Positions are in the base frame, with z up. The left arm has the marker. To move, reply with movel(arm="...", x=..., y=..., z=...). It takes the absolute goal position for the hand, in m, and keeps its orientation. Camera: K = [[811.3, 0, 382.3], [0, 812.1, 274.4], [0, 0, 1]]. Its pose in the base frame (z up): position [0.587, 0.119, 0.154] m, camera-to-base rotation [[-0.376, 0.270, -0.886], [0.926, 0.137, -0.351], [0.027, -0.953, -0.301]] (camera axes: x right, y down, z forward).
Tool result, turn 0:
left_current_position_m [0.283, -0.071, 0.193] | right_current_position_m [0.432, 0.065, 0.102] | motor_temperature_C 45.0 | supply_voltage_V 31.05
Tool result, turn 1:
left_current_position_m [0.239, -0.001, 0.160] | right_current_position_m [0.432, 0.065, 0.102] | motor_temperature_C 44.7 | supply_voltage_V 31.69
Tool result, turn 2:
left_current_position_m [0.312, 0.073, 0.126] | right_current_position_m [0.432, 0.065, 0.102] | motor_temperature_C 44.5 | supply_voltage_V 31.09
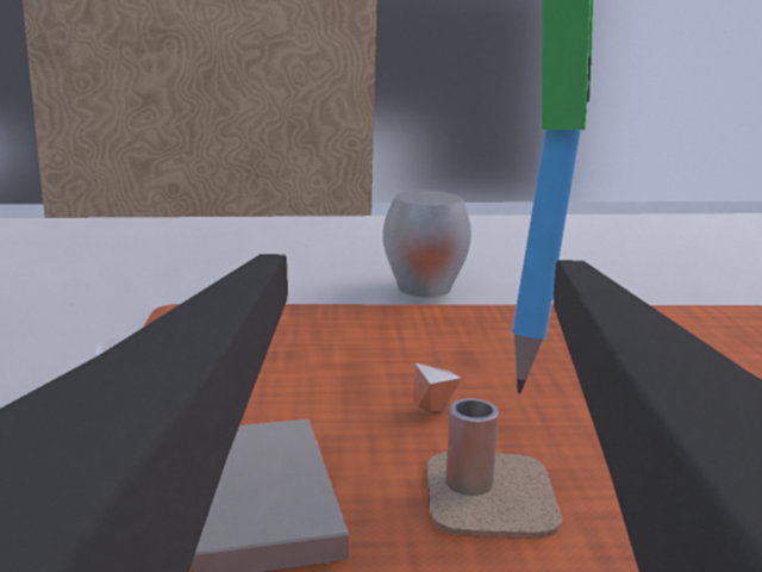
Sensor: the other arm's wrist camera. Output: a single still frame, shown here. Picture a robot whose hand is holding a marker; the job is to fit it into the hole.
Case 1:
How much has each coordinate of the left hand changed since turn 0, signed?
[0.029, 0.144, -0.067]
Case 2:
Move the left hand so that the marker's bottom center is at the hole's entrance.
movel(arm="left", x=0.316, y=0.059, z=0.119)
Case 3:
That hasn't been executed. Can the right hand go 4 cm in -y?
movel(arm="right", x=0.432, y=0.025, z=0.102)
